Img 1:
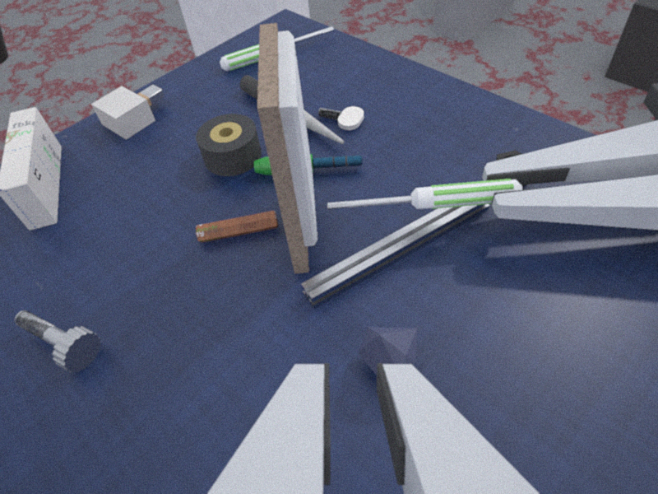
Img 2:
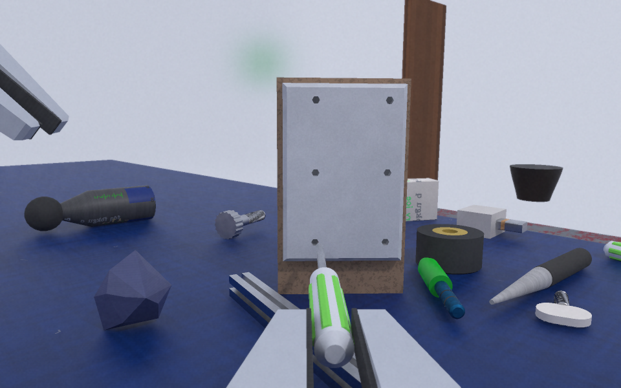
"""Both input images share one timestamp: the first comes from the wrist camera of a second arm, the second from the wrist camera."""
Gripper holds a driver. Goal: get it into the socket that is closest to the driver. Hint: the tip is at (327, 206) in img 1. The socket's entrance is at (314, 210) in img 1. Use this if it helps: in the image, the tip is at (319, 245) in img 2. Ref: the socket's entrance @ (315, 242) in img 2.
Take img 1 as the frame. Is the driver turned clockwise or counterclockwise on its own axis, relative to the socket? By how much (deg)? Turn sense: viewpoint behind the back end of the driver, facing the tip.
Hard to tell from this view: probably between 22° clockwise and 11° counterclockwise. A closer look or another angle would help.
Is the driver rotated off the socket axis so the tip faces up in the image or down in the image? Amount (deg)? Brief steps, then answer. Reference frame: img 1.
Tip at (327, 206)
50 mm back along its center line: (428, 197)
If it were straight, that would be at (428, 195)
The difference has a component of 2.1 px down in the image
At about 2.04 px/mm, that's 2.1 / 2.04 = 1.0 mm
Its back end leans asin(1.0 / 50) = 1° that way, so its tip points up in the image
So: 1° up
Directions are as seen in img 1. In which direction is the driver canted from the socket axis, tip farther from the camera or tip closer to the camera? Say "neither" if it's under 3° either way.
neither
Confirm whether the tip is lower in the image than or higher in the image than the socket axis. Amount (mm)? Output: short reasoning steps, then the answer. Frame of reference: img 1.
Tip at (327, 206), socket at (314, 210)
Gap along the axis ≈ 6.6 mm
Pushed straight in, it lands at (314, 207)
Its miss has a component of 2.4 px up in the image
Scale that way ≈ 2.04 px/mm
Offset = 2.4 / 2.04 = 1.2 mm
So: 1.2 mm higher
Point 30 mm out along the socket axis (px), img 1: (375, 203)
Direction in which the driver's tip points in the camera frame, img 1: [-1.00, 0.09, 0.01]
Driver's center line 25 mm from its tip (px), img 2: (321, 263)
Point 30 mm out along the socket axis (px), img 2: (318, 262)
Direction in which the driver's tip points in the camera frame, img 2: [-0.02, -0.17, 0.98]
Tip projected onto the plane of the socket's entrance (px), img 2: (318, 242)
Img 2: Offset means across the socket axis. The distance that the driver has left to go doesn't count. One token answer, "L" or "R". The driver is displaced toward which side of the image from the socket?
R
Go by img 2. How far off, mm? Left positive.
-1.5 mm
